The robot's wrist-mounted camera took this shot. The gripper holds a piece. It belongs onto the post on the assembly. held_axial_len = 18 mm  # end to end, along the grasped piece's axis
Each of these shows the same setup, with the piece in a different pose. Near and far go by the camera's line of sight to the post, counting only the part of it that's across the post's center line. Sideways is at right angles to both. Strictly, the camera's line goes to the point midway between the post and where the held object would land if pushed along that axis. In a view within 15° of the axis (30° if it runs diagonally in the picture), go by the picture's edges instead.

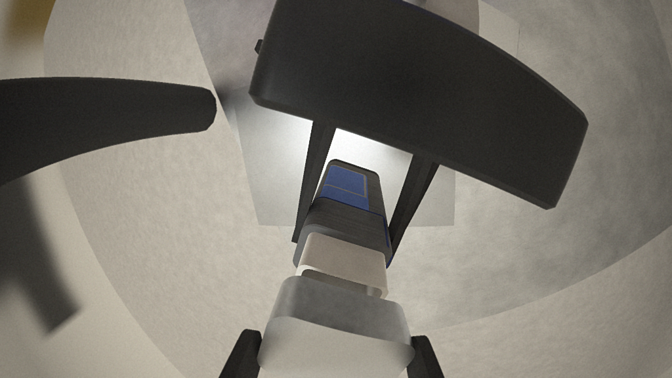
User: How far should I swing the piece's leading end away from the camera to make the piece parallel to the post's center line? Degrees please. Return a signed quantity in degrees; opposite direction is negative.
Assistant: -9.4
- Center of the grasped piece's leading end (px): (335, 320)
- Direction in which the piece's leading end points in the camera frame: [0.02, -0.24, 0.97]

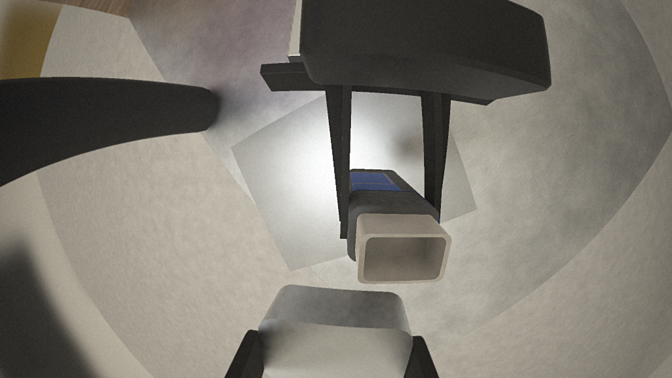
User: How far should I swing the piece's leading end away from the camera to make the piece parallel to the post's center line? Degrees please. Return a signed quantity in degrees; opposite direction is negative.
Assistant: -6.1
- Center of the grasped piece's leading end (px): (338, 322)
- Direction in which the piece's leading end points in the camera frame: [0.08, -0.14, 0.99]

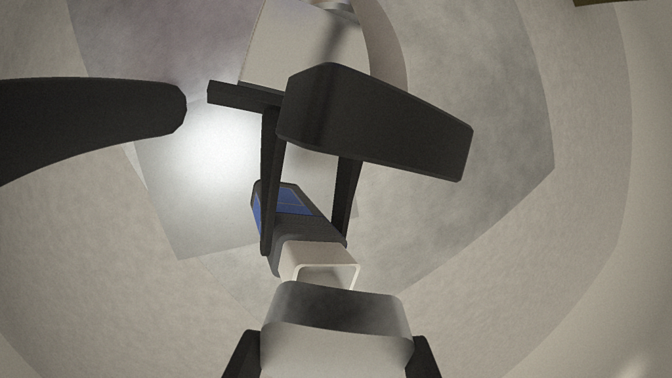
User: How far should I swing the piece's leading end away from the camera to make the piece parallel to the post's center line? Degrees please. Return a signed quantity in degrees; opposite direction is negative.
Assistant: -16.1
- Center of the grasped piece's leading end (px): (335, 320)
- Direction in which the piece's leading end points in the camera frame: [0.02, -0.24, 0.97]

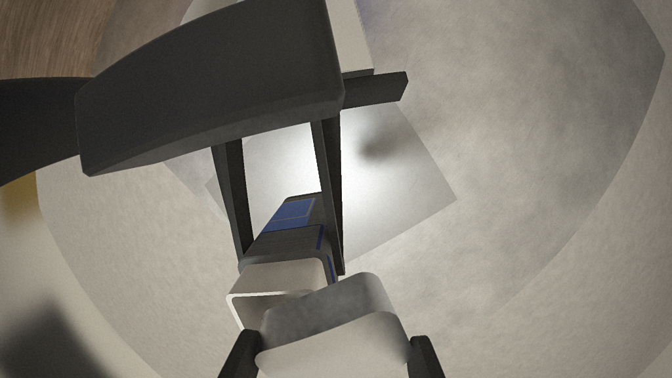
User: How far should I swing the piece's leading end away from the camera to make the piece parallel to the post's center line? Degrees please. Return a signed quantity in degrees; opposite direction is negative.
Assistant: -2.0
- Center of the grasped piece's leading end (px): (330, 320)
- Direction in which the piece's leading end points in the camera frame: [-0.11, -0.23, 0.97]

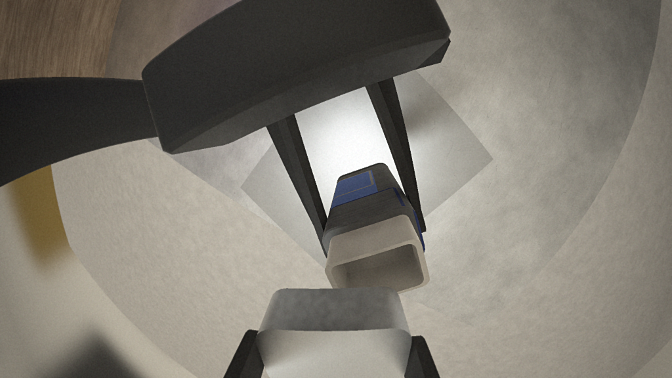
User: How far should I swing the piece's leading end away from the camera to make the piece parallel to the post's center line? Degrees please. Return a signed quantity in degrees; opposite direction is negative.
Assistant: -2.5
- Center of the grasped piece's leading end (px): (335, 320)
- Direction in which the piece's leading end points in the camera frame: [0.02, -0.24, 0.97]

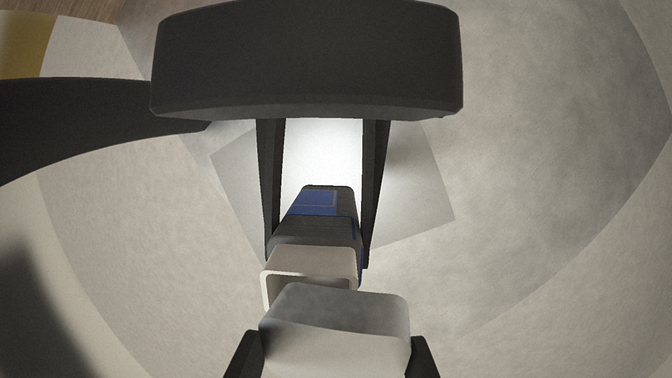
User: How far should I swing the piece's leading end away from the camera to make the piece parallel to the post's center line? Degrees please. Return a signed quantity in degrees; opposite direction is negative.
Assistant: -0.7
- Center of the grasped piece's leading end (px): (342, 321)
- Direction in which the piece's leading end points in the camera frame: [0.19, -0.21, 0.96]

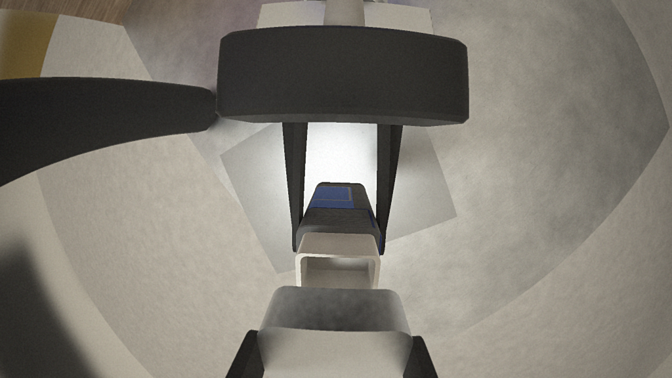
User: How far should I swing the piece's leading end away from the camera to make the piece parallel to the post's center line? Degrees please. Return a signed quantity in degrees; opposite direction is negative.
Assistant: 0.0
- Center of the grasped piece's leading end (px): (335, 320)
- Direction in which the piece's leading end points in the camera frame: [0.02, -0.24, 0.97]

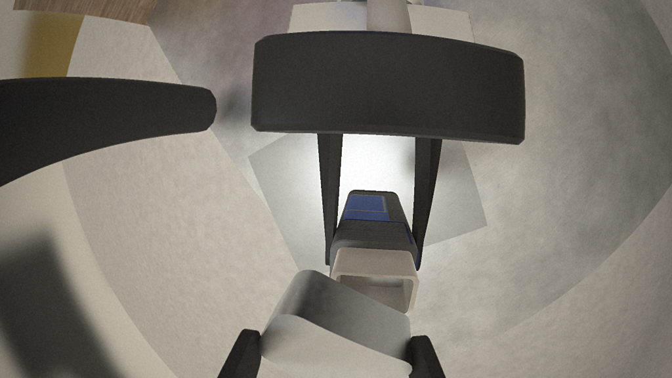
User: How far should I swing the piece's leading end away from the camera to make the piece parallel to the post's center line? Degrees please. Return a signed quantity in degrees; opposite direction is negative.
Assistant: +5.3
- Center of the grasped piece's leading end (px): (341, 318)
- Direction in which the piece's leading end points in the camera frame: [0.17, -0.32, 0.93]
